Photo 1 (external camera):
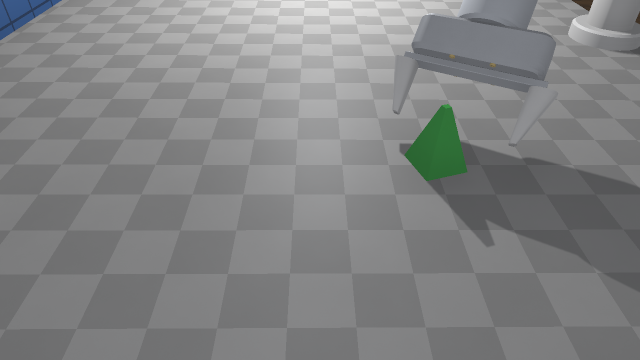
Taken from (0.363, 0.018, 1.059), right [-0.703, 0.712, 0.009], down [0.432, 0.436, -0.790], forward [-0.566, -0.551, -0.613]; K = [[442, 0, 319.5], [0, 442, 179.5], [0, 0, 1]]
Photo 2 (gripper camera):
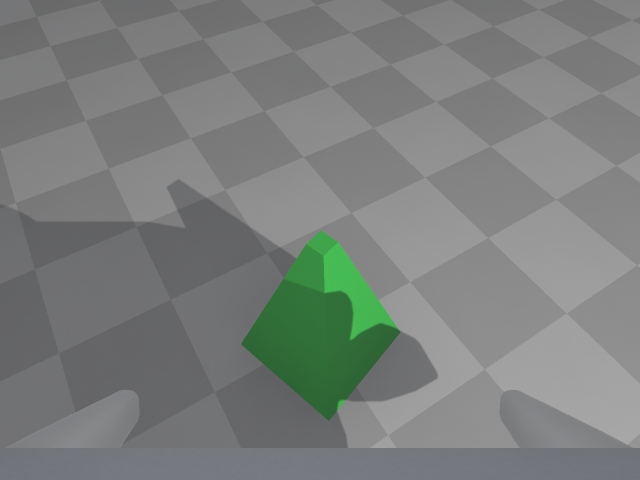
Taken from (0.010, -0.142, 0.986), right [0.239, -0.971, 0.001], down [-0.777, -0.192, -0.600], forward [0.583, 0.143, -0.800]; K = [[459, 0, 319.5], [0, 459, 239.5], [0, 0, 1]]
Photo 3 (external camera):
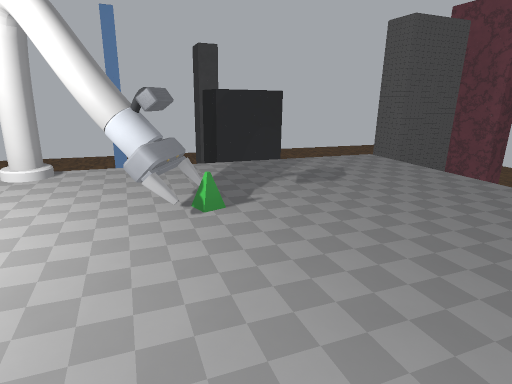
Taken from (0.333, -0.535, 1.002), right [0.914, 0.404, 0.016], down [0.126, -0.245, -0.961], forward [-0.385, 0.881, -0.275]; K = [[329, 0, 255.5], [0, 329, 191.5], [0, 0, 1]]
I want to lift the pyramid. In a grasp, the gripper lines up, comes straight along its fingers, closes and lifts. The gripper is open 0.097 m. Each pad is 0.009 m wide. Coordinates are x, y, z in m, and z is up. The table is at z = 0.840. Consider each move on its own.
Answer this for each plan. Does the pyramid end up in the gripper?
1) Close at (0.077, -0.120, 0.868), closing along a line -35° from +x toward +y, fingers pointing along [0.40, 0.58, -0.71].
Yes
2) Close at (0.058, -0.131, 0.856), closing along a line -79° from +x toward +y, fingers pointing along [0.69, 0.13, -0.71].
No
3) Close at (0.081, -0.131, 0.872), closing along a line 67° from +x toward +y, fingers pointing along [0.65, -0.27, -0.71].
Yes
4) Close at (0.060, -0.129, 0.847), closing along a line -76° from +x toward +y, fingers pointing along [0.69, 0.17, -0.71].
No
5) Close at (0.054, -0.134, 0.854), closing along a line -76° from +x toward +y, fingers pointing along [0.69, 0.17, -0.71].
No
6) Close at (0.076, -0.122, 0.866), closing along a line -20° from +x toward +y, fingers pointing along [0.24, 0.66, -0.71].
Yes
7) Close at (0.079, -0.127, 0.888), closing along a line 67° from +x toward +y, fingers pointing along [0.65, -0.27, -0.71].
Yes
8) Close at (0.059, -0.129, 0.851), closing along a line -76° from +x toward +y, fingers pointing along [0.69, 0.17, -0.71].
No
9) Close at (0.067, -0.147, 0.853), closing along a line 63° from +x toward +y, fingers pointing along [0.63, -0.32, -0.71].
Yes
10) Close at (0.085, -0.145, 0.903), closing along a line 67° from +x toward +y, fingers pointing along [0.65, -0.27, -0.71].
No
